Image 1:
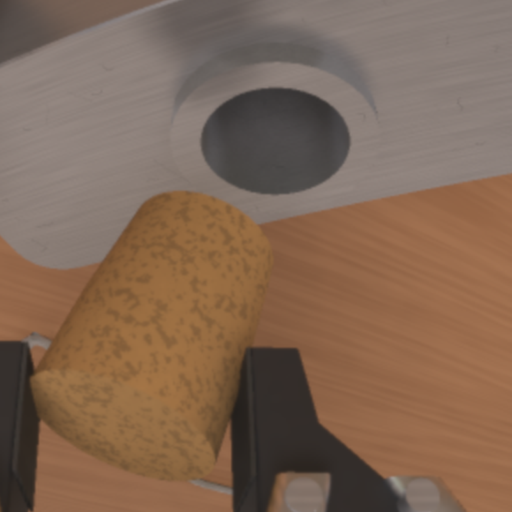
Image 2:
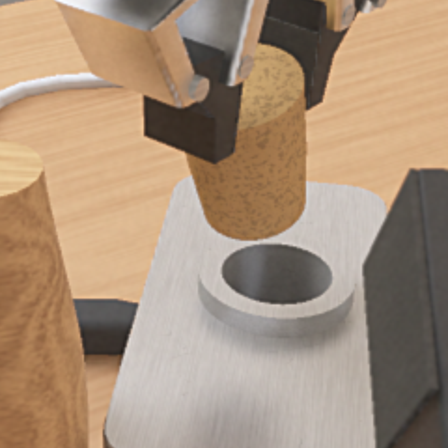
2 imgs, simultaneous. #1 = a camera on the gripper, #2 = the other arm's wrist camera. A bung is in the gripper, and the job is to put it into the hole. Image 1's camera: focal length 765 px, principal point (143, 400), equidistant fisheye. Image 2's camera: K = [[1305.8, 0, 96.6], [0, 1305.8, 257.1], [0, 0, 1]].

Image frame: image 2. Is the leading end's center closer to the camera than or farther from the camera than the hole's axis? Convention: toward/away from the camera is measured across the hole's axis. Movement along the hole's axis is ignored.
Closer
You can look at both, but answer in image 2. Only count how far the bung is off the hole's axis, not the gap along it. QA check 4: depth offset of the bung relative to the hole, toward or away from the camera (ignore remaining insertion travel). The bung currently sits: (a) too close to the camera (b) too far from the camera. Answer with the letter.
a
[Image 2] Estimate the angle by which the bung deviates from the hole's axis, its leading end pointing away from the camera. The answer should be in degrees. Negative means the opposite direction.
14.9
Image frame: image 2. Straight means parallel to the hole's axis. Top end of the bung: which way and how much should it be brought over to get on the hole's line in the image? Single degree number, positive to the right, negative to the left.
8.9°
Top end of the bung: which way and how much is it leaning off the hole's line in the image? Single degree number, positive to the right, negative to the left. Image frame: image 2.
-8.9°
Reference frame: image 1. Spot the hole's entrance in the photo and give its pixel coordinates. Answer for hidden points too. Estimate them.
(275, 144)
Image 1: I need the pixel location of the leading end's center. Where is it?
(203, 244)
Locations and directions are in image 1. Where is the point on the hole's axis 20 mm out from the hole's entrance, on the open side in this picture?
(279, 228)
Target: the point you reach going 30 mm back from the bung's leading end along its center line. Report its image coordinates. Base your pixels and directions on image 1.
(132, 399)
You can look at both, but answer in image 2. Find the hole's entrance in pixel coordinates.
(276, 272)
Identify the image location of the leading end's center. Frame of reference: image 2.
(254, 203)
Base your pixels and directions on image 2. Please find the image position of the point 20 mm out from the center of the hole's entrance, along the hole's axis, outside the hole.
(283, 202)
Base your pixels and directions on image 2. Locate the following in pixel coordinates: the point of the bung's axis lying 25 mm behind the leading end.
(241, 121)
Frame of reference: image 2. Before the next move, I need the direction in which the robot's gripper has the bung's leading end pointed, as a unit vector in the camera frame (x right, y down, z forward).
[0.19, 0.68, 0.71]
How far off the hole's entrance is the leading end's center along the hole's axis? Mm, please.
25.3 mm
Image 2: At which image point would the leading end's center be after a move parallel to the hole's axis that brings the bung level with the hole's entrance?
(247, 295)
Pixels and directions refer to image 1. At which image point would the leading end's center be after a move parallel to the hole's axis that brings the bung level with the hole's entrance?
(207, 136)
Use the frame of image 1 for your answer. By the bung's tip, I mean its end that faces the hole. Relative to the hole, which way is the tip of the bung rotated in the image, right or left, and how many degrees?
Right, 17.1 degrees
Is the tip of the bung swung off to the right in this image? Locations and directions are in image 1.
Yes.
